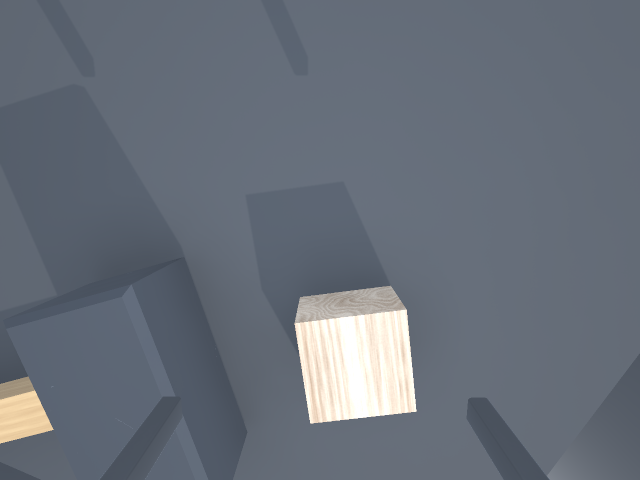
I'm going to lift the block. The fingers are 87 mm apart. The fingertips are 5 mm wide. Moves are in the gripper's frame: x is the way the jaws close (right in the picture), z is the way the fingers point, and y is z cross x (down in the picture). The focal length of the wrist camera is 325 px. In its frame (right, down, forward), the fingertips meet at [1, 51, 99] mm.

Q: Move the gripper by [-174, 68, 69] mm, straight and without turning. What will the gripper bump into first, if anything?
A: The mallet

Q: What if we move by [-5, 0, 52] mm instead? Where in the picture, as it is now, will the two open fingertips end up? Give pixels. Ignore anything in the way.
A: [220, 331] and [407, 331]
